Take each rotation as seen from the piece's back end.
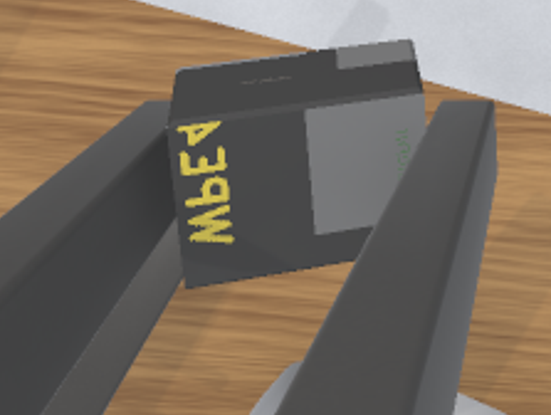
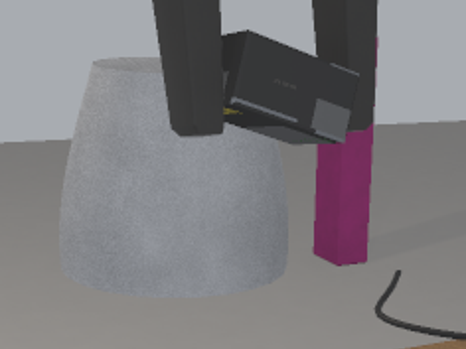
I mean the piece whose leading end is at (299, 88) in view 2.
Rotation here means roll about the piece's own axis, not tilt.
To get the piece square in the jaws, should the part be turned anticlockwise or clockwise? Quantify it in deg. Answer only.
17 degrees clockwise
